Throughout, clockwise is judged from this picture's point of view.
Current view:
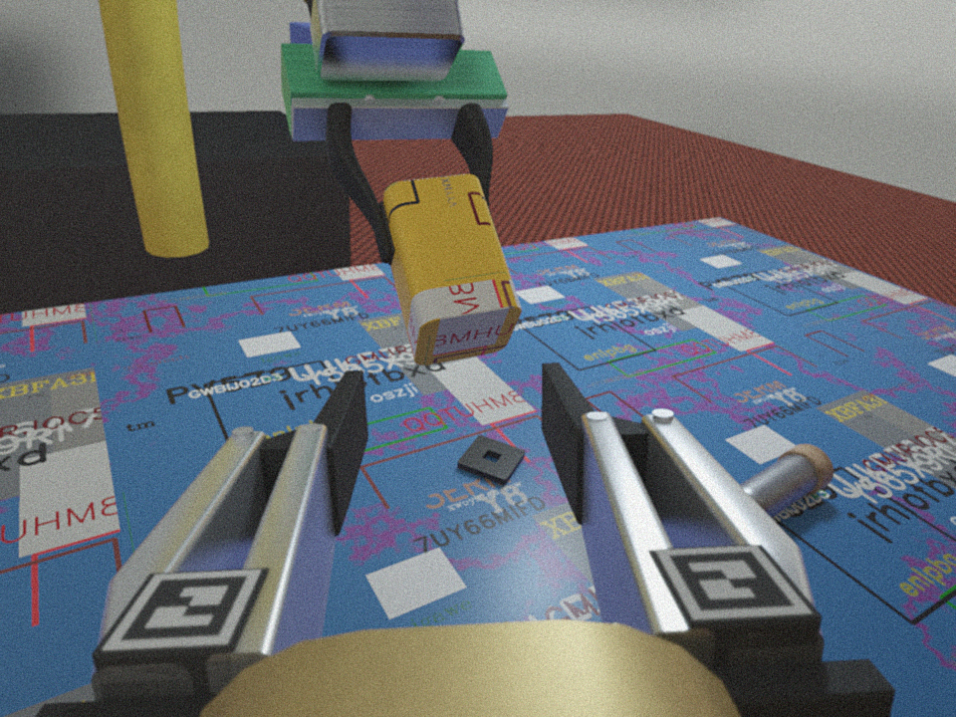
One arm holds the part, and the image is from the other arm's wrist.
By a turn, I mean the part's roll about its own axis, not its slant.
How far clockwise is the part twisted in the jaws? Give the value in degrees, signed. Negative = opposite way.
-6

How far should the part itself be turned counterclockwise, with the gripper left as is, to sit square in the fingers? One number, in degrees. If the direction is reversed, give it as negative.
-6
